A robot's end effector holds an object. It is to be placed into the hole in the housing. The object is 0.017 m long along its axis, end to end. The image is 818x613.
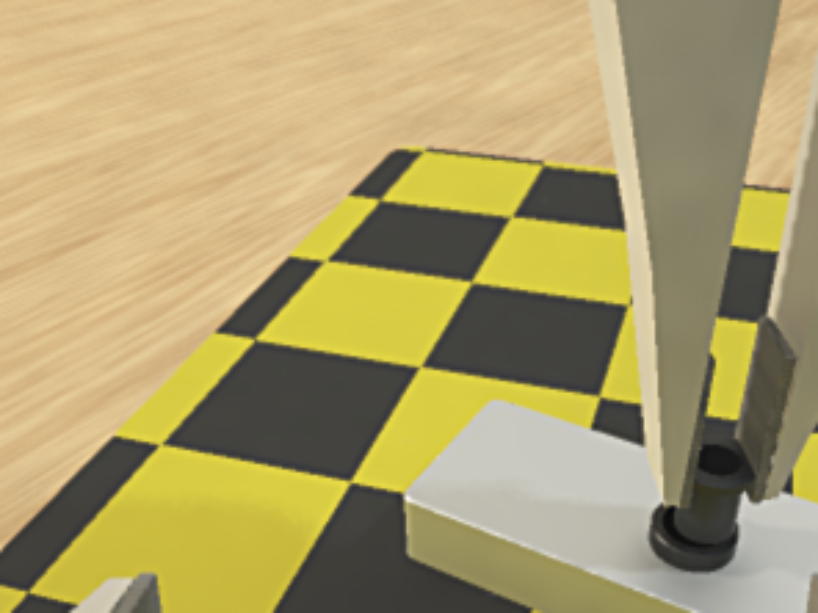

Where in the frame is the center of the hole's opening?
[695, 524]

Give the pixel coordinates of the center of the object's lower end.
[704, 522]

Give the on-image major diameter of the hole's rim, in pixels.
68 px

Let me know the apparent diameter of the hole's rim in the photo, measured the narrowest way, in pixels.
44 px

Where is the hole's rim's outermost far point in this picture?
[699, 502]

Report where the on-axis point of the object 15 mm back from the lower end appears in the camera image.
[714, 468]

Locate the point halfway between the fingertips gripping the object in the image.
[709, 484]

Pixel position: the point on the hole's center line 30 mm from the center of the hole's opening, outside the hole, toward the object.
[716, 411]

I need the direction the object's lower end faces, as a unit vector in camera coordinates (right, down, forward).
[-0.01, 0.81, 0.59]

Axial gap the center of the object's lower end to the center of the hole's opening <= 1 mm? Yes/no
Yes

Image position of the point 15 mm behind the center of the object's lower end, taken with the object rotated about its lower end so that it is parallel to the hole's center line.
[714, 468]

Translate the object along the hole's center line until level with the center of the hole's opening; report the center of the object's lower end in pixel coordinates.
[704, 523]

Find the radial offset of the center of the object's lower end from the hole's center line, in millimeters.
2 mm
